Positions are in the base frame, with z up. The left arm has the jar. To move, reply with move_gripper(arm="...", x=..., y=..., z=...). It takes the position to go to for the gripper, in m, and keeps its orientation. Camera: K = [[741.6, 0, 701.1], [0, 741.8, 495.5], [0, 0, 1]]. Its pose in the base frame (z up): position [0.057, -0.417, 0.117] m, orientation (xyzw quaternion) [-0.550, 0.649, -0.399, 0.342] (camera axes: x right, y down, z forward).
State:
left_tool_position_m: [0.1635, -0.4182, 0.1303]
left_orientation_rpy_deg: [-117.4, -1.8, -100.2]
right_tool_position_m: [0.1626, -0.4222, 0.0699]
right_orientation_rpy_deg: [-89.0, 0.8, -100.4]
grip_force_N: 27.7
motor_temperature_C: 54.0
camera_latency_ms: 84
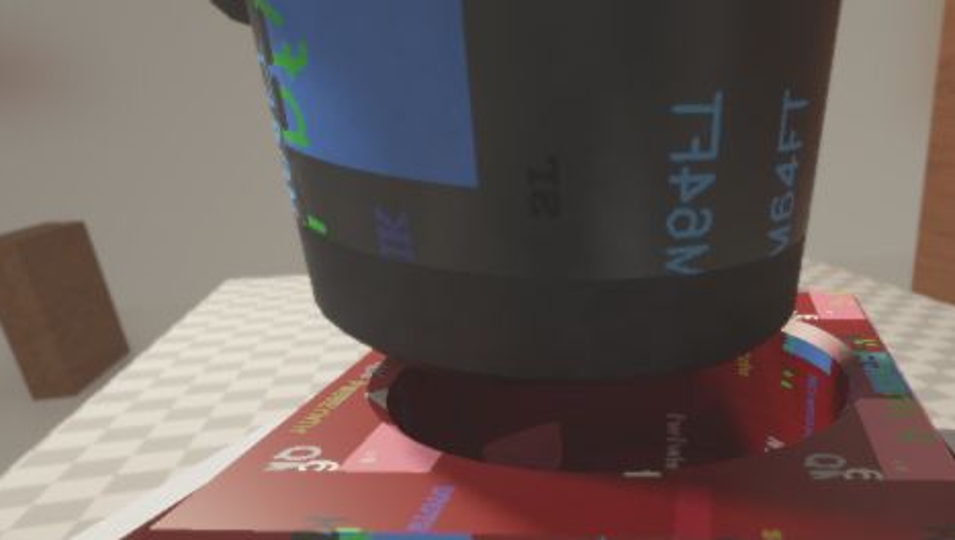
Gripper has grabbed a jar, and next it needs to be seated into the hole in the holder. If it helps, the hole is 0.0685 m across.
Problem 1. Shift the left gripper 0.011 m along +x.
move_gripper(arm="left", x=0.1745, y=-0.4182, z=0.1303)
